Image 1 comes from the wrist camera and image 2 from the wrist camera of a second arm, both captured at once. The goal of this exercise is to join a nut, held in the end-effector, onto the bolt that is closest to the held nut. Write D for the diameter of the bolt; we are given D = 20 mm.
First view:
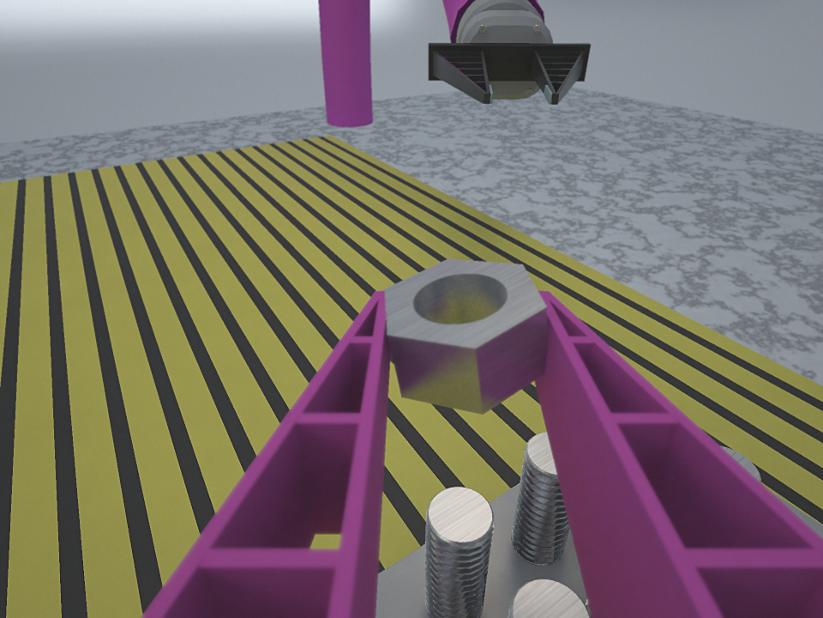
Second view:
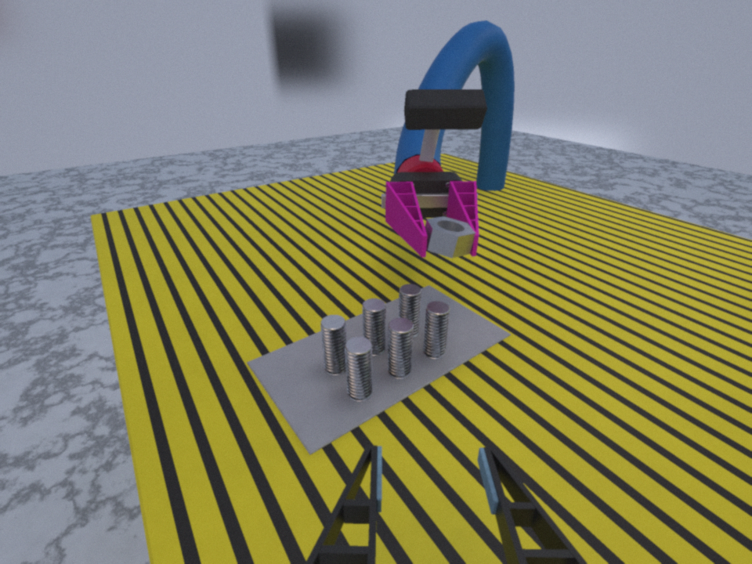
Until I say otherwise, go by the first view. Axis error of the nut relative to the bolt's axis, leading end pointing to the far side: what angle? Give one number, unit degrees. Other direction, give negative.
1.5
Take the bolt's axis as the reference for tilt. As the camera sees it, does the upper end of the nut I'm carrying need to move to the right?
Yes
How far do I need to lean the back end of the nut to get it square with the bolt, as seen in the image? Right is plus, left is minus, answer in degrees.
8.7°
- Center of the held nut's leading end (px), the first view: (467, 359)
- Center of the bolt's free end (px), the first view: (460, 513)
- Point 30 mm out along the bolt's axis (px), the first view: (465, 438)
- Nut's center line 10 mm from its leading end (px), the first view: (463, 324)
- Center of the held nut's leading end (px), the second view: (445, 247)
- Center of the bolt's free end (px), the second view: (438, 307)
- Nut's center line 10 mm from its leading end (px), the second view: (448, 234)
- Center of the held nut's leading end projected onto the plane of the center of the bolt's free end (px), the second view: (439, 307)
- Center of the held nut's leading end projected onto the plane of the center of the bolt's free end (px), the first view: (457, 510)
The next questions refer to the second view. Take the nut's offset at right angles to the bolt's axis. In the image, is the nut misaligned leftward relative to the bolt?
No
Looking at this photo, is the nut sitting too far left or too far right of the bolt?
It's sitting too far right.
